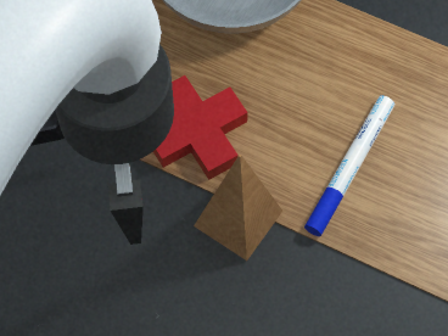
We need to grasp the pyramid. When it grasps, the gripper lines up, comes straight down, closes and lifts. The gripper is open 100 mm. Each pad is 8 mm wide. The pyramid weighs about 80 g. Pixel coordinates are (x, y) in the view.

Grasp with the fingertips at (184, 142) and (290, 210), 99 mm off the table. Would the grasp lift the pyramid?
Yes.
